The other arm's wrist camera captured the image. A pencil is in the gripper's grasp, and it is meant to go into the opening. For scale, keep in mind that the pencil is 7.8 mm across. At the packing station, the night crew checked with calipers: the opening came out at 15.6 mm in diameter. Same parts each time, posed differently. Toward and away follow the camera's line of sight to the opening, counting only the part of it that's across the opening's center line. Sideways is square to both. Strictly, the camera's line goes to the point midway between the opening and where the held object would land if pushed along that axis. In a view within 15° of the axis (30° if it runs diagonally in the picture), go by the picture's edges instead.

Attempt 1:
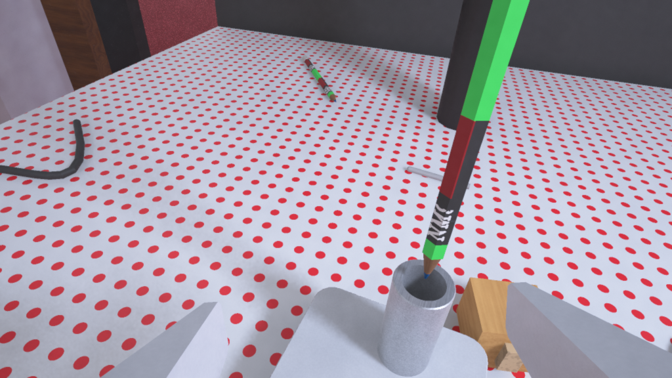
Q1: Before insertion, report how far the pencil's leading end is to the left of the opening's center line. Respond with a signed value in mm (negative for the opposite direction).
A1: 0.0

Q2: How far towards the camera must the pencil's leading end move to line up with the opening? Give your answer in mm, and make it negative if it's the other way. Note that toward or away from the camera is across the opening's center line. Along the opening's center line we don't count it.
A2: 0.0

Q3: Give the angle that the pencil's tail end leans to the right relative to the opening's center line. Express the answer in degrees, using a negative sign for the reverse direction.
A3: 0.0

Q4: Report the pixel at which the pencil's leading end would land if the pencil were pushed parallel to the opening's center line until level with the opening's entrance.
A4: (424, 282)

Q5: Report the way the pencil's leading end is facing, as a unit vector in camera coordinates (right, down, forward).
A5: [-0.06, 0.80, 0.60]

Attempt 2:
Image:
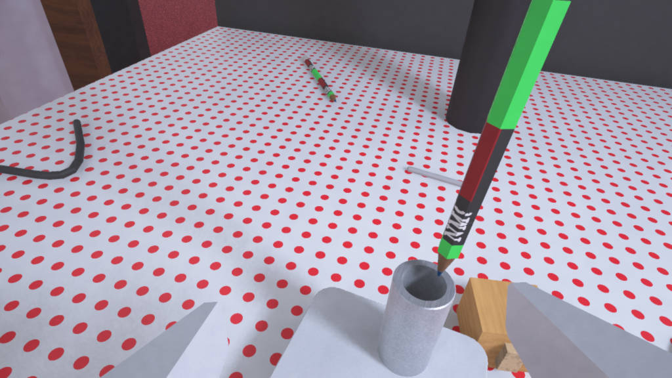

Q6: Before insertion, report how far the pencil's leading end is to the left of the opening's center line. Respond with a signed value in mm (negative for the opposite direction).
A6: -3.8

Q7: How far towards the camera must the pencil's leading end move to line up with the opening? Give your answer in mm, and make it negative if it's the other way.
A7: 5.3

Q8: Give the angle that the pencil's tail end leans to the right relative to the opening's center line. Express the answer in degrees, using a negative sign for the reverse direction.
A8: 2.3

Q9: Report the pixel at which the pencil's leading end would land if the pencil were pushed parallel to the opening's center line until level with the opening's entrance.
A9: (438, 275)

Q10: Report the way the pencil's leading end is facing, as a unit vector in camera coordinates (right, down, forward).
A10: [-0.08, 0.78, 0.62]

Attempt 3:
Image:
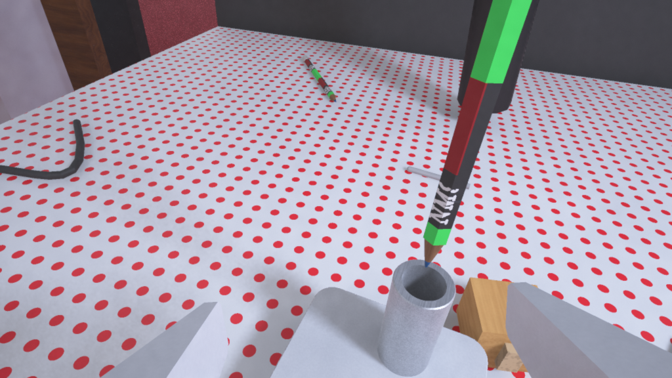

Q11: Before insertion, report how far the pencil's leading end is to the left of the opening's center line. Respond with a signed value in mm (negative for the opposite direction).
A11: 0.9

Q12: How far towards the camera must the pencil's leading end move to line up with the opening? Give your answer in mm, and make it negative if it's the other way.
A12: -5.6

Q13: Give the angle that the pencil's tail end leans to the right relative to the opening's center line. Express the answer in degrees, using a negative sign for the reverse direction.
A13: 0.8

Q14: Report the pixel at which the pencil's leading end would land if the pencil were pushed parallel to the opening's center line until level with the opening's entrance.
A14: (417, 293)

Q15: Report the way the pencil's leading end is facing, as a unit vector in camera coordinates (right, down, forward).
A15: [-0.07, 0.80, 0.60]

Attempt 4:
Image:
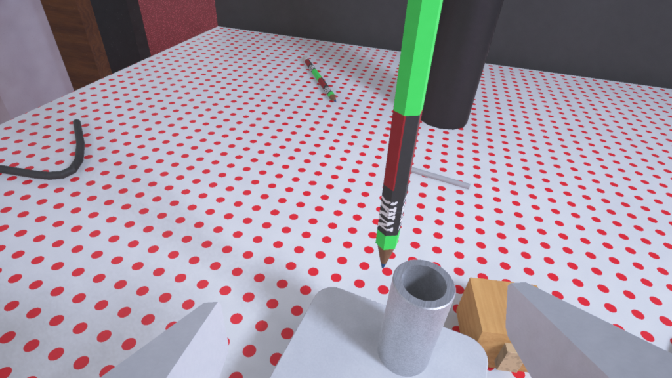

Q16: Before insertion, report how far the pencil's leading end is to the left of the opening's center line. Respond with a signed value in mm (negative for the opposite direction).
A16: 15.0

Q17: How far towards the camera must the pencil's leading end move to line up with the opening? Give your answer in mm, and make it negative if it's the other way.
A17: 0.3

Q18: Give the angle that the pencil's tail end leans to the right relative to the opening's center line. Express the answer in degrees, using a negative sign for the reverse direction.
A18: -1.3

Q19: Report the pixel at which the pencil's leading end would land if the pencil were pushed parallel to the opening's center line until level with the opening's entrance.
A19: (382, 269)

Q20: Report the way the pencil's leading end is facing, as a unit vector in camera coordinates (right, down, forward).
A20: [-0.03, 0.79, 0.61]

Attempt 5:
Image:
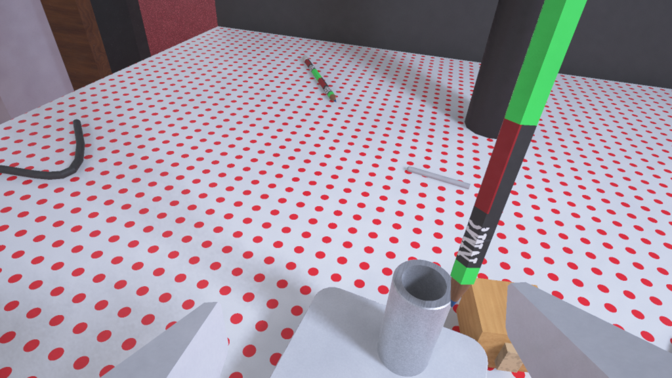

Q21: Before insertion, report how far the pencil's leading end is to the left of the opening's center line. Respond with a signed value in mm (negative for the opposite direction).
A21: -10.5

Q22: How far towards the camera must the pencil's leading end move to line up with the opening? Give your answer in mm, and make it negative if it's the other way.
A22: -10.1

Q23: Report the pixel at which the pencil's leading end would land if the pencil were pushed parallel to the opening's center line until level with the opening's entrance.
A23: (447, 317)

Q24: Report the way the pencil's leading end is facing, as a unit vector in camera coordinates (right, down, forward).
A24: [-0.09, 0.85, 0.52]

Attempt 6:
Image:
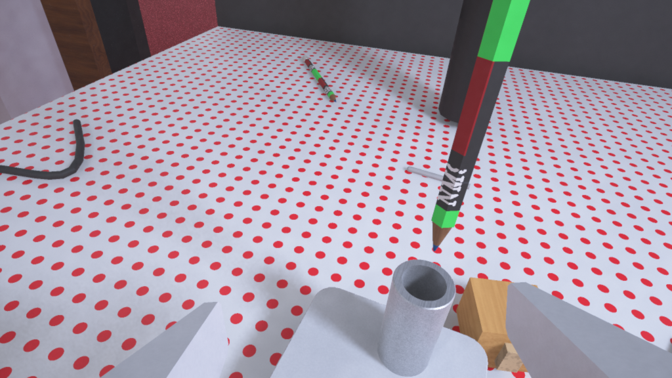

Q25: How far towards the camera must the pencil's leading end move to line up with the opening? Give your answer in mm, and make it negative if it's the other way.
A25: -0.9

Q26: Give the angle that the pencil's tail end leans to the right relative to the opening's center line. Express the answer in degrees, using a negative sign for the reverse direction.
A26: 0.0

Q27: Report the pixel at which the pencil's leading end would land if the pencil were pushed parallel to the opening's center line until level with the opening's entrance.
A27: (423, 284)

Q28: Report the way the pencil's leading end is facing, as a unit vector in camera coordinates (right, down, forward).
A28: [-0.06, 0.80, 0.60]

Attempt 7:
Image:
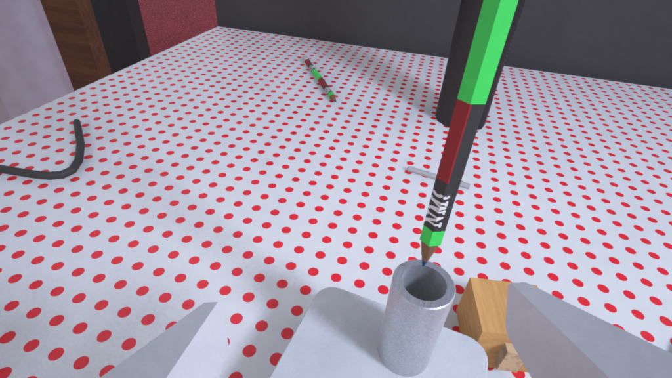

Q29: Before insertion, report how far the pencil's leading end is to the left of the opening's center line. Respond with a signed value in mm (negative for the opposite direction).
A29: 1.9

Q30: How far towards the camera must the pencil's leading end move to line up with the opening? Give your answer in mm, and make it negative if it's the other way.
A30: 2.5

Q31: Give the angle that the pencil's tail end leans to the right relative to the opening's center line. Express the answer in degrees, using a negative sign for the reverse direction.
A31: 0.0

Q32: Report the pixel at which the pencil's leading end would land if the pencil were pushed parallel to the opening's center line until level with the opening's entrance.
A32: (420, 275)

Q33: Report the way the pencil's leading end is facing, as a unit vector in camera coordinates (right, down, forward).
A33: [-0.06, 0.80, 0.60]

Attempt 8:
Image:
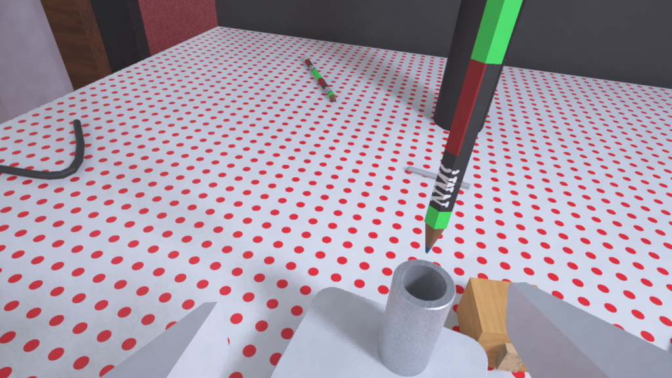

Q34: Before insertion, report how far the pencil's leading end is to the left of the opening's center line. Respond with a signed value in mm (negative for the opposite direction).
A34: 2.0

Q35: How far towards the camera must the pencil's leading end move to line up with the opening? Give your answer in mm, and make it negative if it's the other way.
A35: -1.3

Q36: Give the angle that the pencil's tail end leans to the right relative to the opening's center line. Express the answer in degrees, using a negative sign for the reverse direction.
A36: 0.6

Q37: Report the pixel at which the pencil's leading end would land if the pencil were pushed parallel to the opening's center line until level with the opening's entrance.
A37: (417, 283)

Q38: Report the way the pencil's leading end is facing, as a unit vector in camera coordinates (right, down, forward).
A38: [-0.09, 0.82, 0.56]
